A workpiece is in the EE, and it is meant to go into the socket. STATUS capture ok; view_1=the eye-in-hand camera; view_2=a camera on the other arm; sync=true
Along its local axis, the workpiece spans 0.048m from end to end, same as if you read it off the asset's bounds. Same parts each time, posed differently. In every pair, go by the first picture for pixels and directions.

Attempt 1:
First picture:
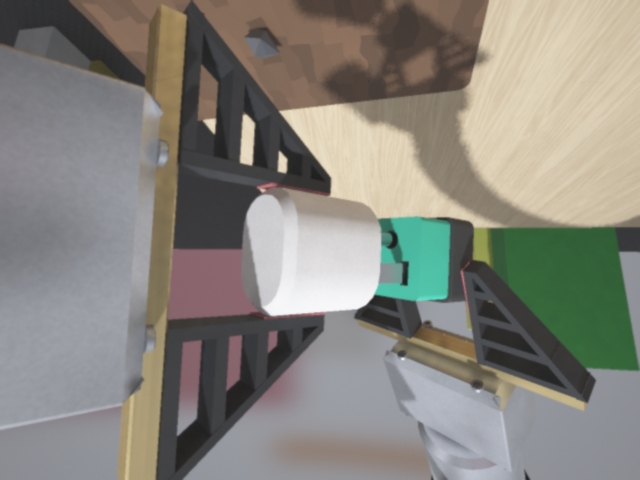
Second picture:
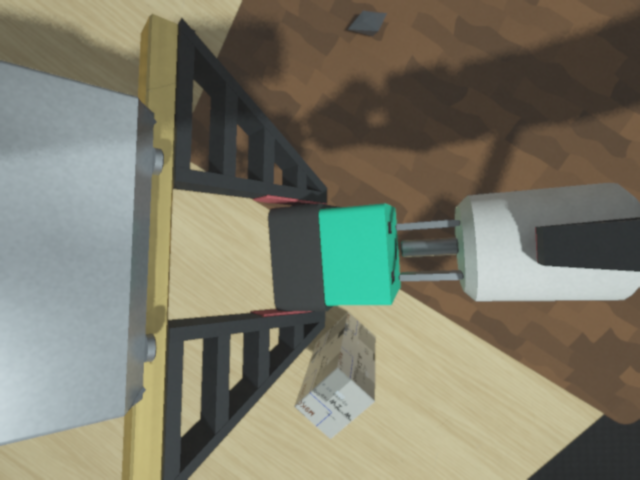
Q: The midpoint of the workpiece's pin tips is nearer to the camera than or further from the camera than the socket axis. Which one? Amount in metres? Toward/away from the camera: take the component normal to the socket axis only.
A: 0.0000 m
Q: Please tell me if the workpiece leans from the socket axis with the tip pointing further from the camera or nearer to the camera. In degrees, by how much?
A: 0 degrees
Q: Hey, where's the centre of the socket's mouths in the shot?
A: (389, 256)
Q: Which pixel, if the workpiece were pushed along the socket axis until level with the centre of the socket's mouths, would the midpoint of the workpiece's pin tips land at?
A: (389, 256)

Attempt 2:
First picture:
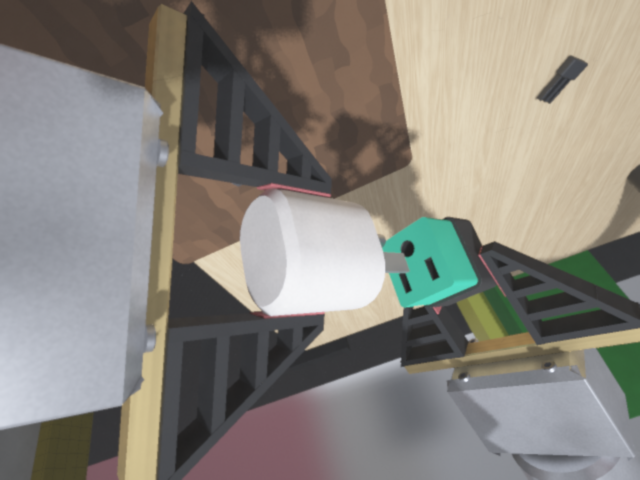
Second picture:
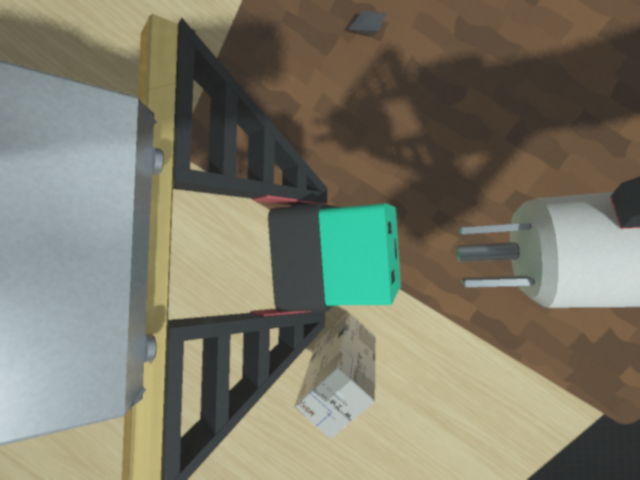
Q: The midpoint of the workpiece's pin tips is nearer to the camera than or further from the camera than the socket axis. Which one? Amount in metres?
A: 0.0014 m nearer
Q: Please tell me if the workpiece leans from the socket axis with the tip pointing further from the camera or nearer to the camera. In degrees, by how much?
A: 1 degree nearer
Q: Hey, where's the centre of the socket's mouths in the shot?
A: (413, 262)
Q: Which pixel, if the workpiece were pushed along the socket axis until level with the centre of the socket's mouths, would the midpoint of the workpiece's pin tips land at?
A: (416, 257)

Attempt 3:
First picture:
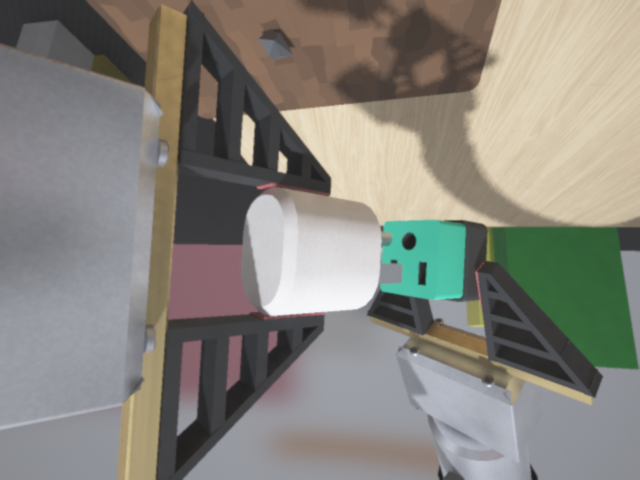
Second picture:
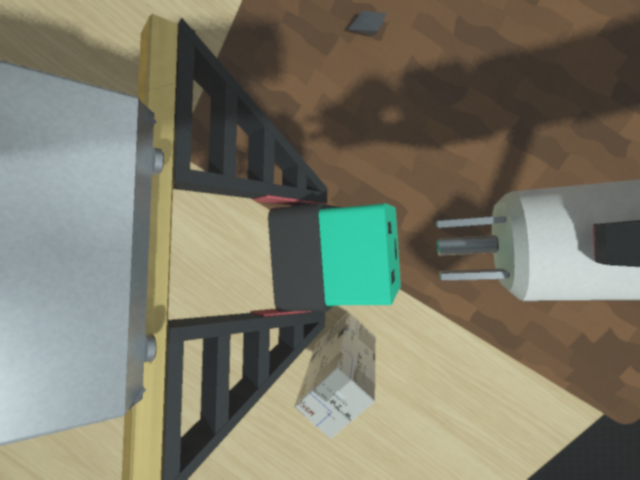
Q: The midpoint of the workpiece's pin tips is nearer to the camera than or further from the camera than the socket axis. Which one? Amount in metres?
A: 0.0000 m
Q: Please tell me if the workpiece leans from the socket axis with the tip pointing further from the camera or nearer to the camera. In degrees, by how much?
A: 0 degrees
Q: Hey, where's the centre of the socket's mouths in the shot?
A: (408, 257)
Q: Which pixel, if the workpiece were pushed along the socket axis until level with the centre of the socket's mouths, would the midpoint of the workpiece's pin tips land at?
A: (408, 257)

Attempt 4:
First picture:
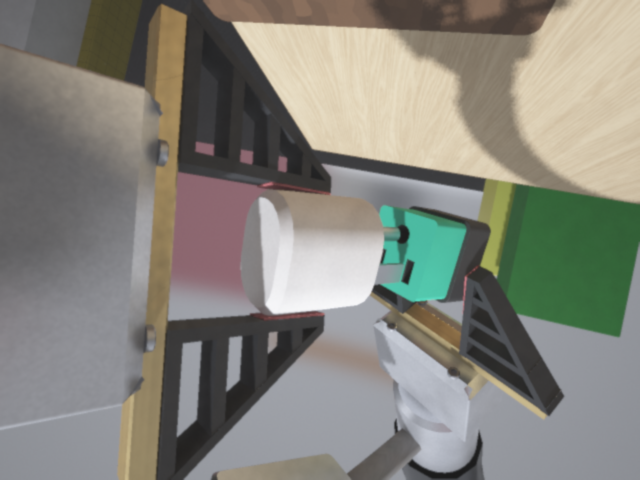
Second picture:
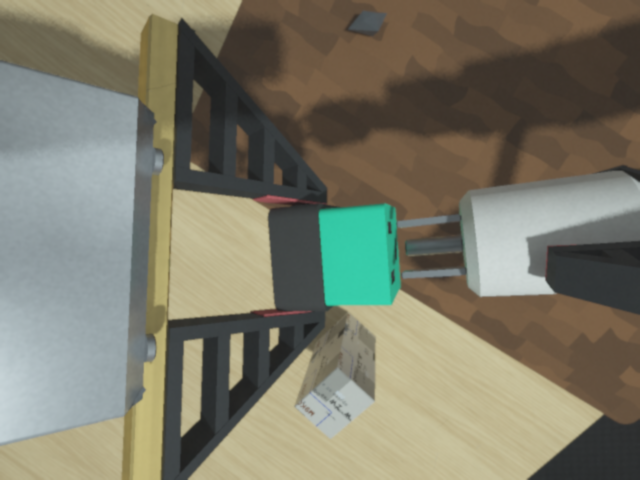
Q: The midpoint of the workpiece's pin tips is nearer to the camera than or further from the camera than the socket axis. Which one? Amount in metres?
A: 0.0004 m further
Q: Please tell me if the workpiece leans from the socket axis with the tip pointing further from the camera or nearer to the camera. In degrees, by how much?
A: 3 degrees nearer
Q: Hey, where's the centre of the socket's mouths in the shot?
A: (397, 251)
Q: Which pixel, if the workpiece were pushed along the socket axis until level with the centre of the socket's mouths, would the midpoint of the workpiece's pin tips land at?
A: (396, 251)

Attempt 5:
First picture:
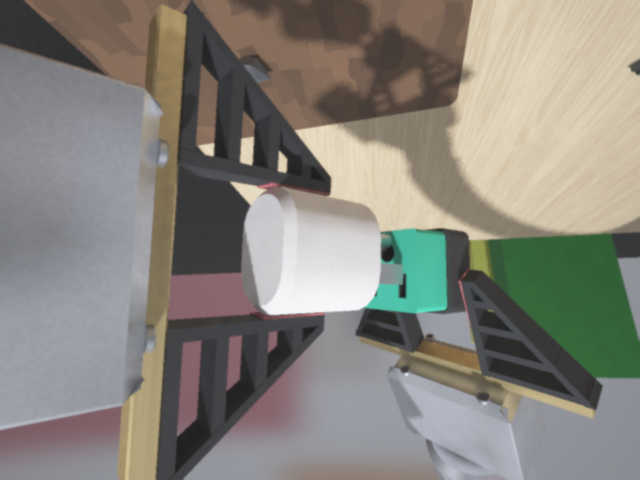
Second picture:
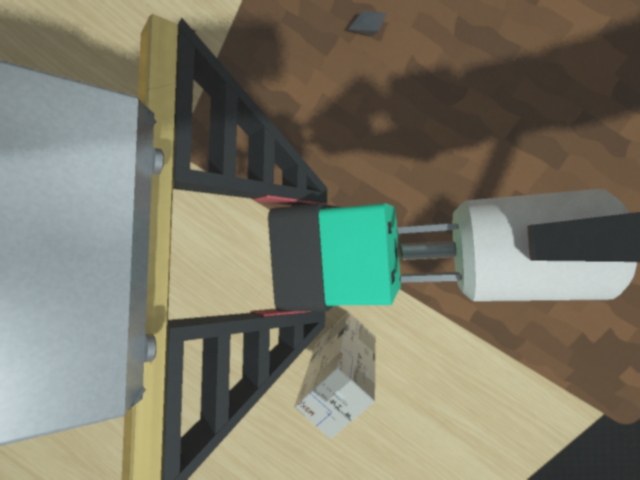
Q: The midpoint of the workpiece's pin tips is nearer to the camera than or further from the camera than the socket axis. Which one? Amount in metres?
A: 0.0009 m nearer
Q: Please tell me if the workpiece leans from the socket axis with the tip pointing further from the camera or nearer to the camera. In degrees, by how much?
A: 0 degrees
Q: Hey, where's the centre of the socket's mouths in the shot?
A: (387, 270)
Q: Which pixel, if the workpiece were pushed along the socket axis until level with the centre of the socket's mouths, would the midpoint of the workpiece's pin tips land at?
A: (389, 258)

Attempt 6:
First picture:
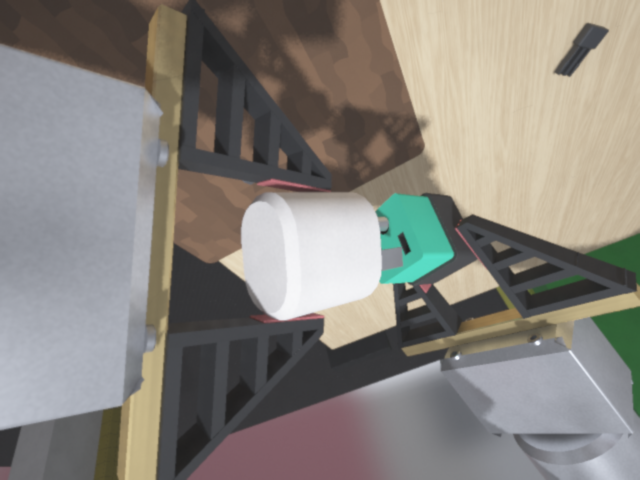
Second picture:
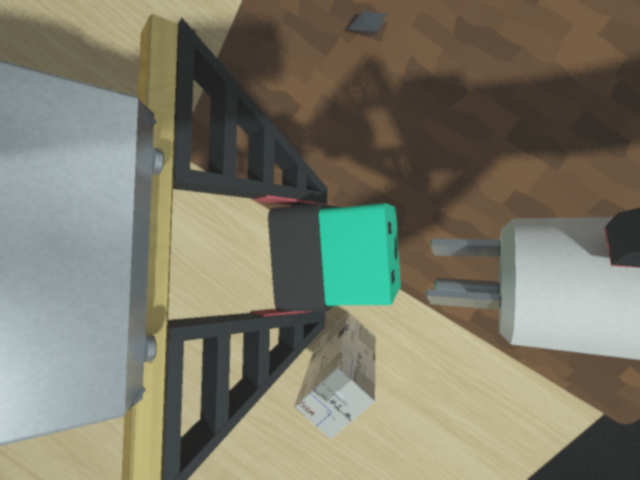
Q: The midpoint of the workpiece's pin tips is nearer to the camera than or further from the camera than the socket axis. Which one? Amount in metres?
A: 0.0087 m nearer
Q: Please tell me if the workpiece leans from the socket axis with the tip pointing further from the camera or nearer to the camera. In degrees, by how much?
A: 7 degrees further
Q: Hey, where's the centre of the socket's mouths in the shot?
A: (388, 239)
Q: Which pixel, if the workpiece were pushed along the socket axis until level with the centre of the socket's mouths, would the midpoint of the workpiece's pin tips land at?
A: (405, 241)
